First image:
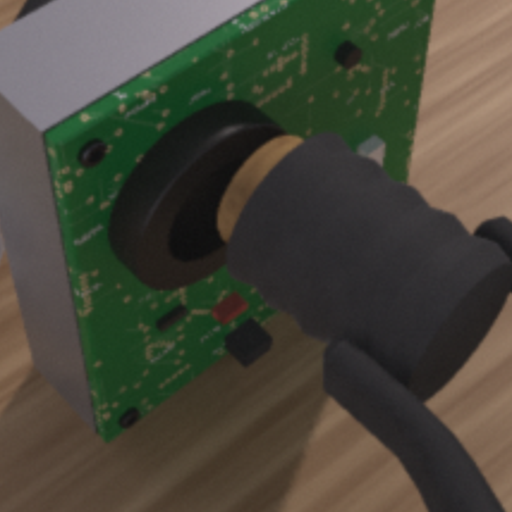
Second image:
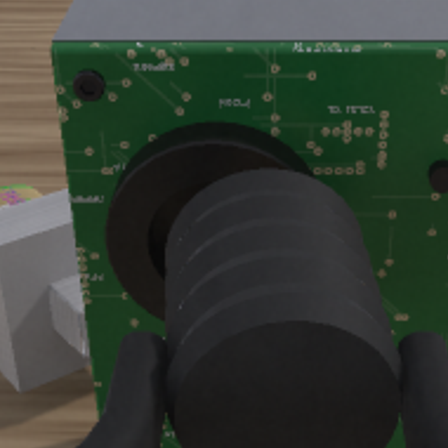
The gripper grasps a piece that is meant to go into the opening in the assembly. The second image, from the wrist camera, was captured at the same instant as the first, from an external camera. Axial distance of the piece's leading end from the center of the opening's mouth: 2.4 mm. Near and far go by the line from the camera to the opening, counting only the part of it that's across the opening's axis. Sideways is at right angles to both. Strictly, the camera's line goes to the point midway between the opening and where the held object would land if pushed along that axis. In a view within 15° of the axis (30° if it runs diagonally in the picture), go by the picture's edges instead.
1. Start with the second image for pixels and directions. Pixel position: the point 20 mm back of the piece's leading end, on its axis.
x=272, y=307

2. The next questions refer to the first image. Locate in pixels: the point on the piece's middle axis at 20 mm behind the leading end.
x=347, y=251

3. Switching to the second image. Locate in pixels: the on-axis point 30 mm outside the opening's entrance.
x=205, y=353

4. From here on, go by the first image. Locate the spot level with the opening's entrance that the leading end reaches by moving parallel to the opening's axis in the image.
x=250, y=179

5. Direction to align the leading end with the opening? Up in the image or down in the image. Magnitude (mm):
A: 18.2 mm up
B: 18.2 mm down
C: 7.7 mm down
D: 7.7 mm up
C

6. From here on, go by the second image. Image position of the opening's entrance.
x=216, y=244

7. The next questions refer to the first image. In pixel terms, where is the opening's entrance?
x=218, y=210

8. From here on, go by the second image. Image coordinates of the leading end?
x=262, y=238

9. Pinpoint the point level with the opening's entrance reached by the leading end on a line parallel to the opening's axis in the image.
x=262, y=230

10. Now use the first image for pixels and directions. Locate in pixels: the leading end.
x=259, y=187

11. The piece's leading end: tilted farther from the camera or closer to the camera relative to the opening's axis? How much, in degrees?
3° closer

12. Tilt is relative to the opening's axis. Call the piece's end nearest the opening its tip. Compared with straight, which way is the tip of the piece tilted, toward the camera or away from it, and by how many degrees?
Toward the camera, 3°

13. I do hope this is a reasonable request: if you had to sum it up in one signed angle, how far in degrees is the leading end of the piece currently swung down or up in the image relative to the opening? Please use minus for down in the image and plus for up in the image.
-5°

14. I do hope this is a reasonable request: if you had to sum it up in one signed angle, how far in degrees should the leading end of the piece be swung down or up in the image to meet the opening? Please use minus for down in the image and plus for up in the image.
+5°

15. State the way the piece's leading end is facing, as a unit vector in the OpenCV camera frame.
[-0.74, -0.53, 0.41]
